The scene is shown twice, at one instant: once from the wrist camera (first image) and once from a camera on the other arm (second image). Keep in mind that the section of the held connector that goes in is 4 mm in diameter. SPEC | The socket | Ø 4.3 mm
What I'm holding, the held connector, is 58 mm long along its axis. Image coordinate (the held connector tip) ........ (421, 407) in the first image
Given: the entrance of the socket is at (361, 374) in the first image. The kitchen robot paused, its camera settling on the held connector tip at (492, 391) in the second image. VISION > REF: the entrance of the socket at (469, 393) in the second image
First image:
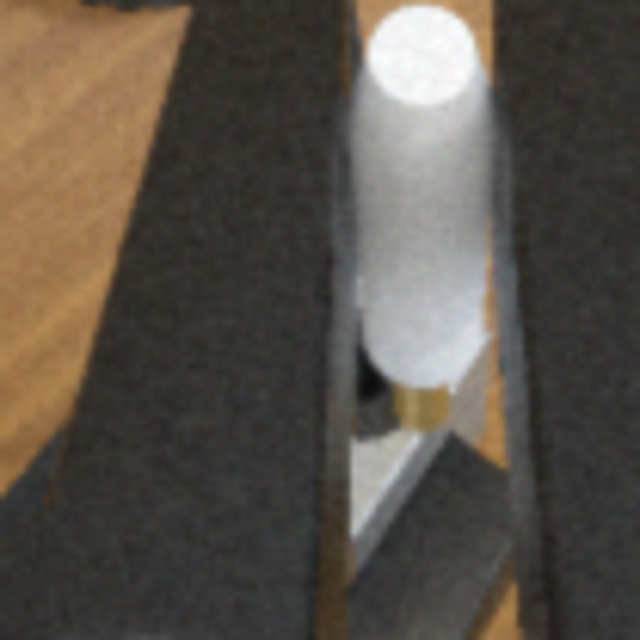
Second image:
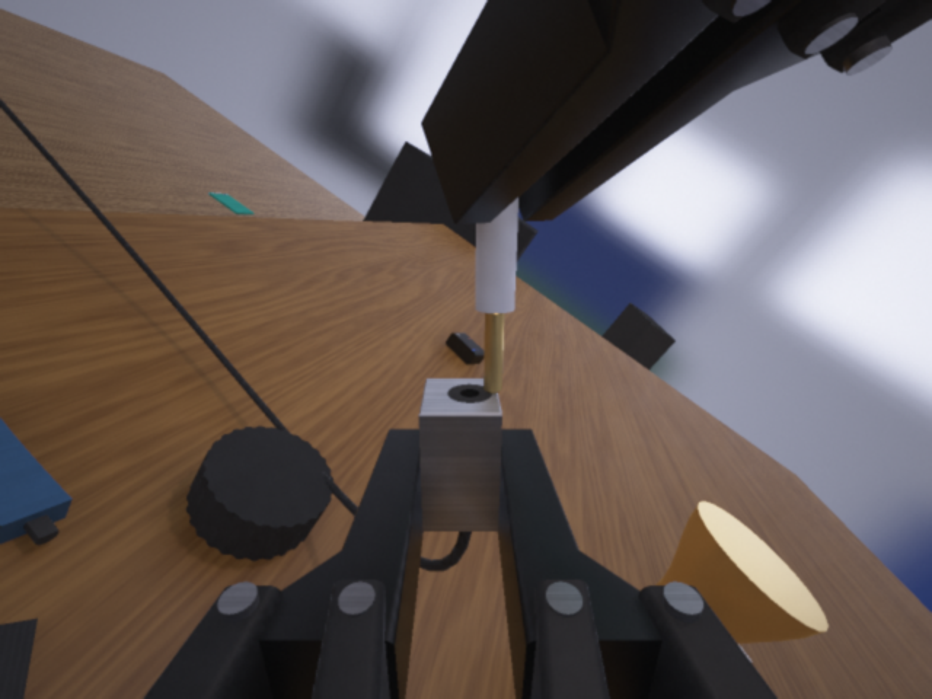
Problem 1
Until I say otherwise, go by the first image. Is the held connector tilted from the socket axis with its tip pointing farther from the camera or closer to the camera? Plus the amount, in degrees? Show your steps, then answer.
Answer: If it were straight, the held connector would be seen about 15° from end-on
It's seen about 16° from end-on
Its back end leans 16 - 15 = 1° farther from the camera, so its tip points closer to the camera
Answer: 1° closer

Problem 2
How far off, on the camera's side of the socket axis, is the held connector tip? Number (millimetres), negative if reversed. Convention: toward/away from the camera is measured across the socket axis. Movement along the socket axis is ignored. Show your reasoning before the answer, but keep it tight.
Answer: The first image: tip at (421, 407), socket at (361, 374)
The second image: tip at (492, 391), socket at (469, 393)
Let g be the gap along the axis, d the offset away from the first image's camera, and s the offset to the right in the first image
s ≈ 4.3 mm
In the first image it looks -2.8 mm out along the axis: 0.27 g + 0.96 d - 0.05 s = -2.8
In the second image it looks 0.5 mm out along the axis: 0.91 g + 0.31 d + 0.28 s = 0.5
Solving: g = 0.2 mm, d = -2.7 mm
Answer: 2.7

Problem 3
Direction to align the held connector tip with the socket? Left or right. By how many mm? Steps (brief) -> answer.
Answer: Tip at (421, 407), socket at (361, 374)
Gap along the axis ≈ 0.2 mm
Pushed straight in, it lands at (421, 407)
Its miss has a component of 57.3 px right
Scale that way ≈ 13.48 px/mm
Offset = 57.3 / 13.48 = 4.3 mm
Answer: 4.3 mm left
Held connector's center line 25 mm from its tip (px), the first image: (422, 289)
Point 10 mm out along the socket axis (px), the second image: (470, 348)
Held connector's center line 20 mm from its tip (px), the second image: (495, 299)
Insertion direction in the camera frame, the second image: [0.00, 0.94, 0.33]
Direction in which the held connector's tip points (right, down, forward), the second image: [0.00, 0.95, 0.31]
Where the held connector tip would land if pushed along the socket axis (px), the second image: (492, 391)
